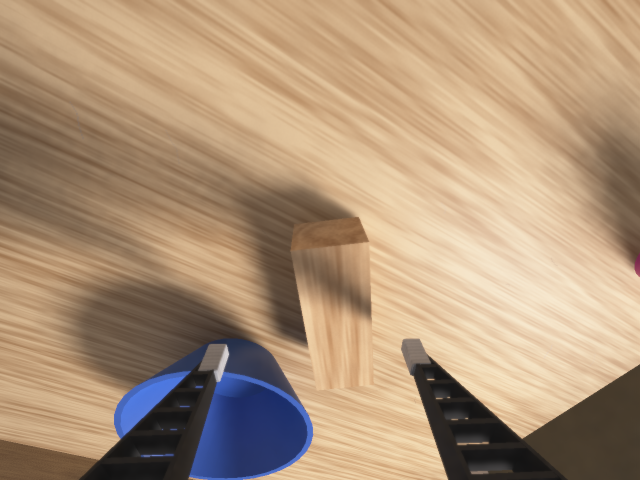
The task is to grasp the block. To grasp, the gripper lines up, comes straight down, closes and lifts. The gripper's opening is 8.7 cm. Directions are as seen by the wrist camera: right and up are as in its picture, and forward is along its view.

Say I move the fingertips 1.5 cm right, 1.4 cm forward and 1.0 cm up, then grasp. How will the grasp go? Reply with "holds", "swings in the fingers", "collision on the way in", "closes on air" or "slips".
holds

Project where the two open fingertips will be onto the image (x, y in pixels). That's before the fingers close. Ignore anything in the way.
[264, 321] and [420, 317]
